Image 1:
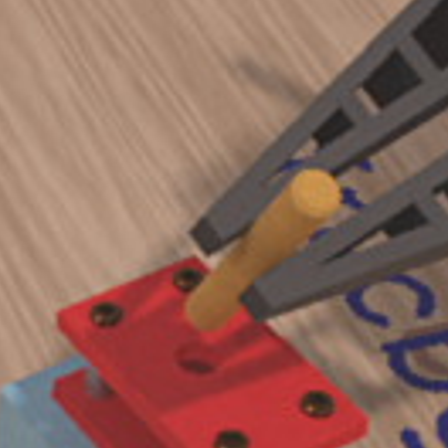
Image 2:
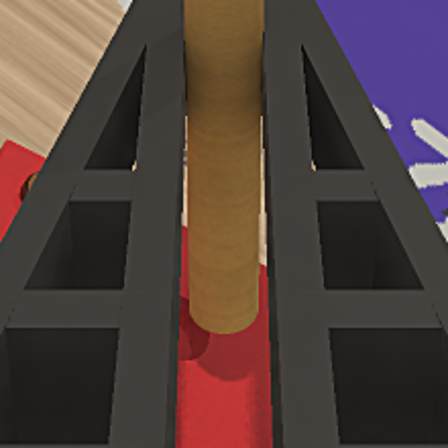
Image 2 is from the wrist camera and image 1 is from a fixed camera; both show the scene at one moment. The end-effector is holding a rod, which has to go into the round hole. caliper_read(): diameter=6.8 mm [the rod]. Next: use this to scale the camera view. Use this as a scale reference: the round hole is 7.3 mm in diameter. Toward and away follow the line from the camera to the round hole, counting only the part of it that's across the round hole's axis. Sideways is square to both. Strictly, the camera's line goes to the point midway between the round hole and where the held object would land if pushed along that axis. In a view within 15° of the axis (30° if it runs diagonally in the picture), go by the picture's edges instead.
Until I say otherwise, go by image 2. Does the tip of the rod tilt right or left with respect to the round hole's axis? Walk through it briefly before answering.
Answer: Tip at [223, 312]
30 mm back along its center line: [223, 66]
If it were straight, that would be at [393, 139]
The difference has a component of 172.4 px left
At about 11.71 px/mm, that's 172.4 / 11.71 = 14.7 mm
Its rear end leans asin(14.7 / 30) = 29° that way, so its tip points right
Final answer: right
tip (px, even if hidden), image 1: [205, 312]
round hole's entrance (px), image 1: [198, 357]
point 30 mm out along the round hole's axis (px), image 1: [215, 204]
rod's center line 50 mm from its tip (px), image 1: [317, 191]
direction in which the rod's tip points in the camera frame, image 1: [-0.18, 0.42, 0.89]
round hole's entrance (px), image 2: [177, 326]
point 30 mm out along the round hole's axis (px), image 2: [334, 162]
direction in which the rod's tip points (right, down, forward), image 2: [0.00, 0.87, 0.49]
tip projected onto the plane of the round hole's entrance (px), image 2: [189, 348]
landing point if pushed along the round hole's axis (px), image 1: [201, 347]
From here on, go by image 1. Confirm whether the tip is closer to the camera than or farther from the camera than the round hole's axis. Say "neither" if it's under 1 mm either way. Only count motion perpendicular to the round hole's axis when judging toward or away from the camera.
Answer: farther
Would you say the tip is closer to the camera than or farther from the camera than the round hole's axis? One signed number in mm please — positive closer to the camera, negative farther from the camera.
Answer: -2.4
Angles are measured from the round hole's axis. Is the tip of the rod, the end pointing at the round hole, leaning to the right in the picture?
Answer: No
